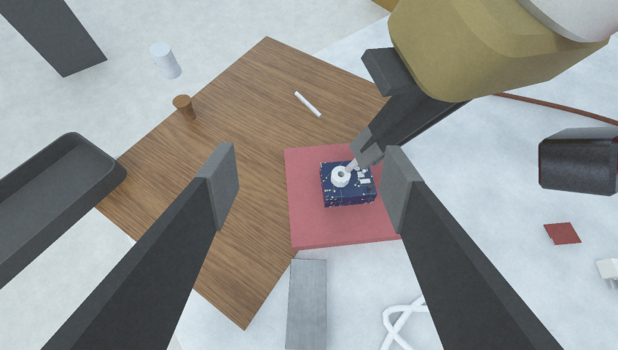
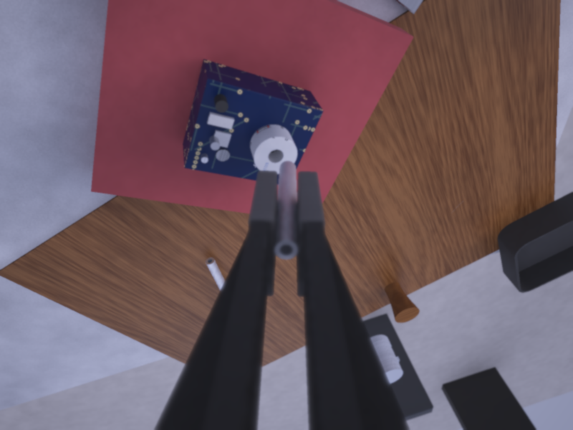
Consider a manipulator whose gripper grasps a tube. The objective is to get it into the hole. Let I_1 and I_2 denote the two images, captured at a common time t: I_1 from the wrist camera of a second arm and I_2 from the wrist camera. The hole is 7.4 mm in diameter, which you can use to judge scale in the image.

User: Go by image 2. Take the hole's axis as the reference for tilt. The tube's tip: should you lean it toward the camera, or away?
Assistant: toward
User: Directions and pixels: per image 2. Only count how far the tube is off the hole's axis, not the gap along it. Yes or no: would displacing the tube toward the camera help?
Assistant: No
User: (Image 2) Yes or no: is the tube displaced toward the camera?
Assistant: Yes
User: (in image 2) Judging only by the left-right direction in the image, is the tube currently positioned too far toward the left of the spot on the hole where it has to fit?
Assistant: No
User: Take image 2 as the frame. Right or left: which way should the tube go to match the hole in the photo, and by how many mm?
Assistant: Left, 2.8 mm
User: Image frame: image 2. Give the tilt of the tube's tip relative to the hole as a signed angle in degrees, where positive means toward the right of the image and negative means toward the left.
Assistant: +9°
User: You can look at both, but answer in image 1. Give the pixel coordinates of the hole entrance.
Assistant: [341, 174]
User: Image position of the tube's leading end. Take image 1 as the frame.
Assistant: [347, 169]
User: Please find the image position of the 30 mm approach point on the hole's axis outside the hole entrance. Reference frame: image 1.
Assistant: [344, 158]
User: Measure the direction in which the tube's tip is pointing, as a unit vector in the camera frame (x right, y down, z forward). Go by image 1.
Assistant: [-0.33, 0.39, 0.86]
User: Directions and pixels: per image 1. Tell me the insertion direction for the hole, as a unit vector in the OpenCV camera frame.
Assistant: [-0.01, 0.49, 0.87]
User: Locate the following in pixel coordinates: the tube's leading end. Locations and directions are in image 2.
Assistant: [287, 168]
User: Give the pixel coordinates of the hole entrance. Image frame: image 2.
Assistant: [275, 156]
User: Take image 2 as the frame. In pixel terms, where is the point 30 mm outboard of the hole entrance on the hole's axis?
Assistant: [291, 196]
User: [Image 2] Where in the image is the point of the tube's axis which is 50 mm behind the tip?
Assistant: [286, 233]
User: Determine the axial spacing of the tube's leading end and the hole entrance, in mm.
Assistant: 21.7 mm
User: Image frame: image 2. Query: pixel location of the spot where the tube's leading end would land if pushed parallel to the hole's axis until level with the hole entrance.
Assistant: [276, 141]
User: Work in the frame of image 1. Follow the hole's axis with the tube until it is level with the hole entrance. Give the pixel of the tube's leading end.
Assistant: [344, 180]
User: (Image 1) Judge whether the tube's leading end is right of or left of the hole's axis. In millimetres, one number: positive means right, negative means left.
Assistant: 5.3
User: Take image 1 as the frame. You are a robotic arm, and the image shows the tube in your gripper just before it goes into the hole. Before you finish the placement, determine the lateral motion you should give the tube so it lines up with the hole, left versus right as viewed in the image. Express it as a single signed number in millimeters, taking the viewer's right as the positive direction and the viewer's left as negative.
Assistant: -5.3 mm
